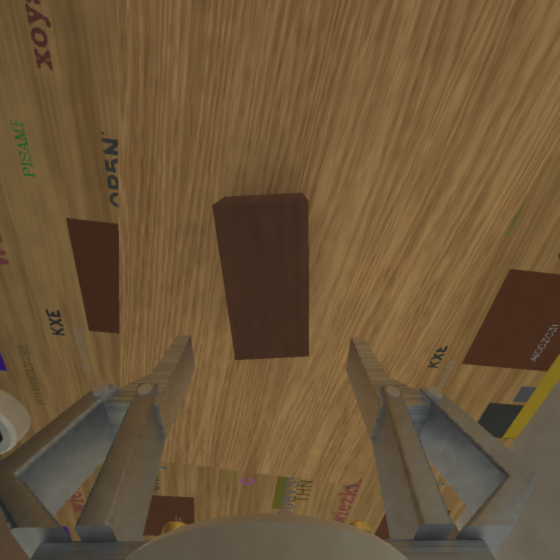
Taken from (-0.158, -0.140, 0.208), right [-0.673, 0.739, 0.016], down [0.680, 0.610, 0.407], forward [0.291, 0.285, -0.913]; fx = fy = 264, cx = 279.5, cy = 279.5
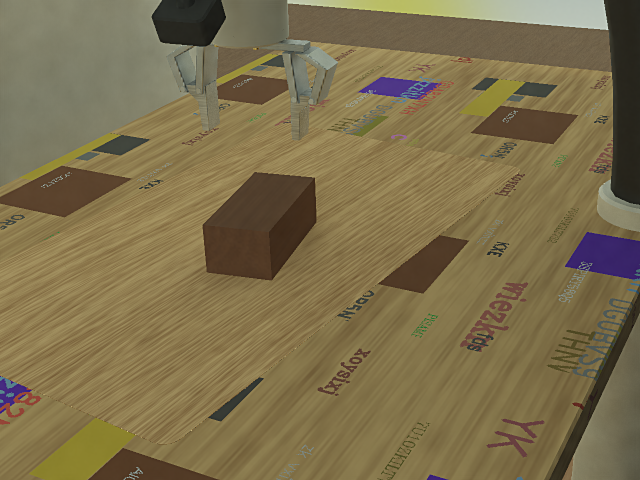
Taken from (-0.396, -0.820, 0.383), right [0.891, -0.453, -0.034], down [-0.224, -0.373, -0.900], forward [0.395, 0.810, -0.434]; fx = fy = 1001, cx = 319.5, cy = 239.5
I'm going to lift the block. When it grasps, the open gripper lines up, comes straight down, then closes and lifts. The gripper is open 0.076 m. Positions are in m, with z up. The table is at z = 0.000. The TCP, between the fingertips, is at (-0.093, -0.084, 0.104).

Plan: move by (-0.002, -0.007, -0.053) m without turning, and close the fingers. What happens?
The fingers miss it, and close on air.

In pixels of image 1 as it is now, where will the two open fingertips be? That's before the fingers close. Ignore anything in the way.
(209, 291) and (324, 294)

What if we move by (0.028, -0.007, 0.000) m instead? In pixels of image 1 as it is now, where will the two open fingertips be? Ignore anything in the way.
(150, 377) and (298, 379)

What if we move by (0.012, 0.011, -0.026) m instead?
(209, 345) and (334, 346)

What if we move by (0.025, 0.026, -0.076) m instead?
(228, 326) and (322, 327)

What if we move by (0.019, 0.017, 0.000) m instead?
(198, 390) and (342, 391)

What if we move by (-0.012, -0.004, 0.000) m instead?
(201, 331) and (362, 334)

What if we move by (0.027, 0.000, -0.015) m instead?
(173, 362) and (307, 364)

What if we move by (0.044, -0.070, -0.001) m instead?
(13, 327) and (179, 330)

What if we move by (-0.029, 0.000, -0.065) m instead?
(245, 263) and (356, 265)
